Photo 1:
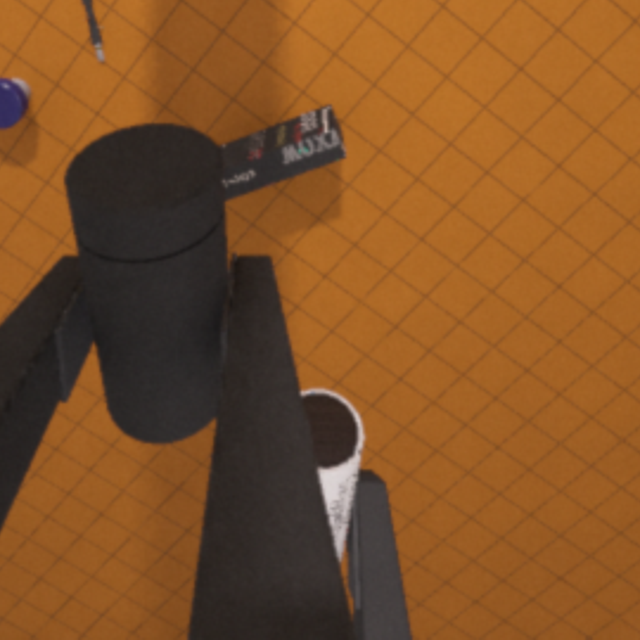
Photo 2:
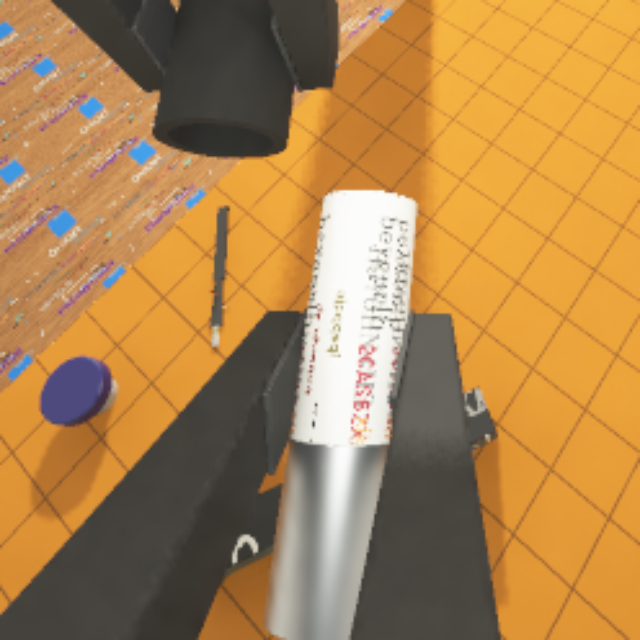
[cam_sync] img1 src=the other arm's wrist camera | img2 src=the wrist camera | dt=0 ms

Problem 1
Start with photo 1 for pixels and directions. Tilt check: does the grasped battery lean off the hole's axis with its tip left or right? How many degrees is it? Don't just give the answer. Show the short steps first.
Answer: Tip at (321, 427)
10 mm back along its center line: (317, 456)
If it were straight, that would be at (320, 456)
The difference has a component of 2.5 px left
At about 4.41 px/mm, that's 2.5 / 4.41 = 0.6 mm
Its back end leans asin(0.6 / 10) = 3° that way, so its tip points right
So: 3 degrees right
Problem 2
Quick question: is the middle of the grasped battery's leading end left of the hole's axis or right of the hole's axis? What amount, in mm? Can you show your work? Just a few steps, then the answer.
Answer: Tip at (321, 427), hole at (170, 378)
Gap along the axis ≈ 13.6 mm
Pushed straight in, it lands at (323, 385)
Its miss has a component of 152.8 px right
Scale that way ≈ 4.79 px/mm
Offset = 152.8 / 4.79 = 31.9 mm
So: 31.9 mm right
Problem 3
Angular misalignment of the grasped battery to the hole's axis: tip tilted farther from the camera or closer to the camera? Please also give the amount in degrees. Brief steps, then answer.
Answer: Tip at (321, 427)
10 mm back along its center line: (317, 456)
If it were straight, that would be at (320, 456)
The difference has a component of 0.4 px closer to the camera
At about 4.75 px/mm, that's 0.4 / 4.75 = 0.1 mm
Its back end leans asin(0.1 / 10) = 1° that way, so its tip points farther from the camera
So: 1 degree farther
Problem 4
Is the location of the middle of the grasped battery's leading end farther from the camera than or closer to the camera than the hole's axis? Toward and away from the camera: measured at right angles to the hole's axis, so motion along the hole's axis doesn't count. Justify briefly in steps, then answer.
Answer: Photo 1: tip at (321, 427), hole at (170, 378)
Photo 2: tip at (371, 200), hole at (222, 140)
Let g be the gap along the axis, d the offset away from photo 1's camera, and s the offset to the right in photo 1
s ≈ 31.9 mm
In photo 1 it looks 16.4 mm out along the axis: 0.6 g - 0.78 d + 0.15 s = 16.4
In photo 2 it looks 8.8 mm out along the axis: 0.95 g + 0.28 d - 0.09 s = 8.8
Solving: g = 13.6 mm, d = -4.4 mm
So: closer
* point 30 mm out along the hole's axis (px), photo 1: (180, 466)
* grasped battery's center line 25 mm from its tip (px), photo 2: (355, 337)
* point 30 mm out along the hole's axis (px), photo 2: (197, 290)
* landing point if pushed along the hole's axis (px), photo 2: (374, 135)
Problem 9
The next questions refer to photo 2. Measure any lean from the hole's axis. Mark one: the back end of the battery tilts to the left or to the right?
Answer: left
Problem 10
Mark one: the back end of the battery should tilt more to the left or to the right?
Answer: right
